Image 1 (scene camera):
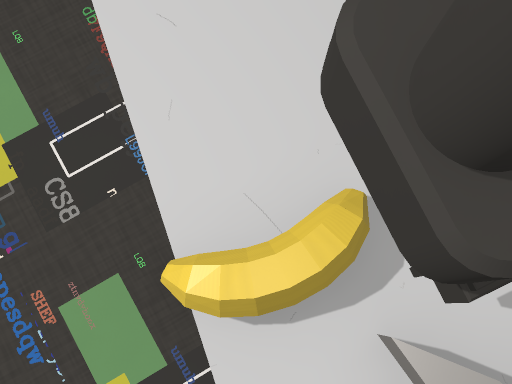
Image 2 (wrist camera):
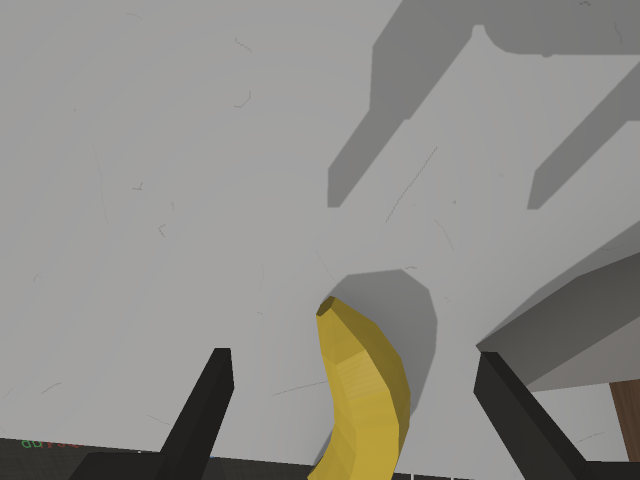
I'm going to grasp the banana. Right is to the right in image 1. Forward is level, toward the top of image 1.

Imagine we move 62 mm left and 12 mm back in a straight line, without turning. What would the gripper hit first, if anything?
Nothing
